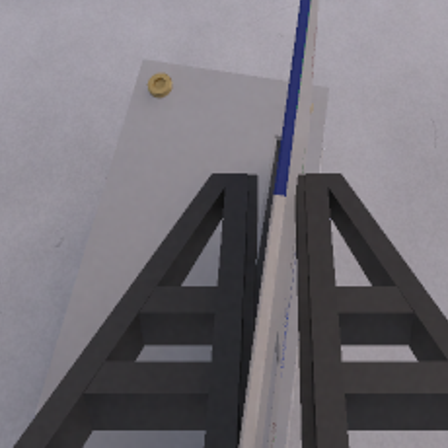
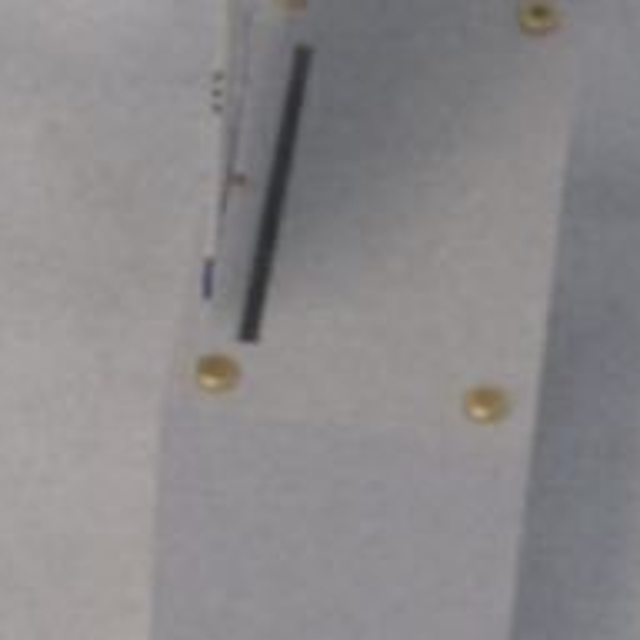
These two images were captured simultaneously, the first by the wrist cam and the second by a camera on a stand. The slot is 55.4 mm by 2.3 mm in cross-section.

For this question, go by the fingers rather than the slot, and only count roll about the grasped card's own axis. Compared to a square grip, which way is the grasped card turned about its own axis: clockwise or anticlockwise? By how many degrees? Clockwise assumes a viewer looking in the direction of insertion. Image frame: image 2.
Clockwise, 8°

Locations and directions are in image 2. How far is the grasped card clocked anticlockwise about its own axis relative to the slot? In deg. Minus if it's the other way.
1

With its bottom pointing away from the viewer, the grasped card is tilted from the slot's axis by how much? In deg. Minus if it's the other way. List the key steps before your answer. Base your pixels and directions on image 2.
Bottom at (231, 150)
10 mm back along its center line: (235, 82)
If it were straight, that would be at (235, 82)
The difference has a component of 0.0 px toward the viewer
At about 5.42 px/mm, that's 0.0 / 5.42 = 0.0 mm
Its upper end leans asin(0.0 / 10) = 0° that way
=> 0

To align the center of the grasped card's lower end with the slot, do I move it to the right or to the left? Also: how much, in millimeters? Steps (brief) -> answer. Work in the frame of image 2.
Bottom at (231, 150), slot at (277, 184)
Gap along the axis ≈ 4.3 mm
Pushed straight in, it lands at (230, 179)
Its miss has a component of 47.2 px to the left
Scale that way ≈ 8.54 px/mm
Offset = 47.2 / 8.54 = 5.5 mm
=> Right, 5.5 mm
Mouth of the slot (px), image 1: (257, 293)
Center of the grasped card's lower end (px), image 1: (288, 295)
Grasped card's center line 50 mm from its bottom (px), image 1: (289, 224)
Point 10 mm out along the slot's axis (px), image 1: (256, 283)
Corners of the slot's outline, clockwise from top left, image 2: (295, 40), (313, 42), (257, 339), (237, 337)
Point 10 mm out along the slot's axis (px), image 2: (281, 117)
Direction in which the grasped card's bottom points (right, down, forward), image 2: [-0.01, 0.67, 0.74]
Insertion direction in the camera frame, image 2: [-0.01, 0.67, 0.74]
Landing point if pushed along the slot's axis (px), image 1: (288, 299)
